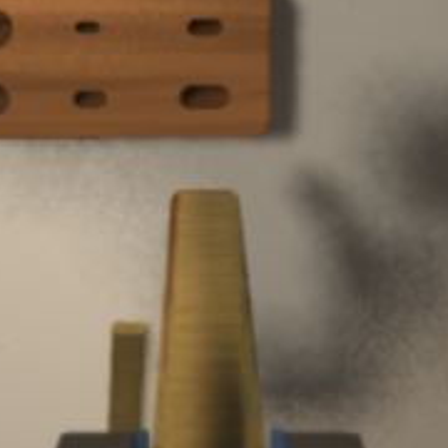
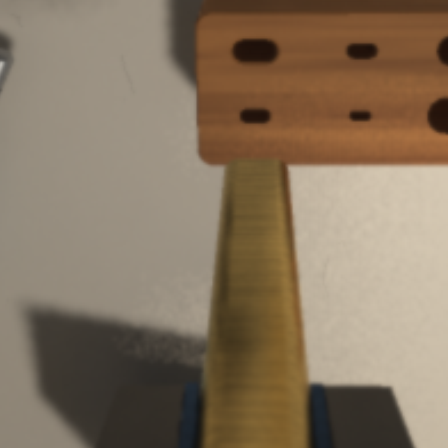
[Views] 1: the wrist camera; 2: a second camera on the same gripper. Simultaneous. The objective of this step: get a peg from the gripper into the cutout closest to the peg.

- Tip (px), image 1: (205, 203)
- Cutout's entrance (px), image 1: (205, 98)
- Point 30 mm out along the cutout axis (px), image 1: (205, 167)
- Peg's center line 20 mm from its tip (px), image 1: (206, 300)
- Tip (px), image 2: (256, 172)
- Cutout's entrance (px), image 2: (255, 51)
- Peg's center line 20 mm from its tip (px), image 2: (256, 255)
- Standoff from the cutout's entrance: 0.0473 m
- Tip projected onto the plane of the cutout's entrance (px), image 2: (255, 65)
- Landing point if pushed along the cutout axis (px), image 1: (204, 83)
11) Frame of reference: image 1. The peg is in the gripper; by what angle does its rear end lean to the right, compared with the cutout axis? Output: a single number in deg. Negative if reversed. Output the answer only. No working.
0.3
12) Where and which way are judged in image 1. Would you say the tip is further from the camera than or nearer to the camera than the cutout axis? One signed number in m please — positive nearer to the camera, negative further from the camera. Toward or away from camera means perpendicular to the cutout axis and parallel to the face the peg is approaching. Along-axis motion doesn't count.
0.0032
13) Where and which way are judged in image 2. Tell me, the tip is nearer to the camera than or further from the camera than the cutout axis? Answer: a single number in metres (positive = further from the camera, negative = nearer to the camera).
0.0032
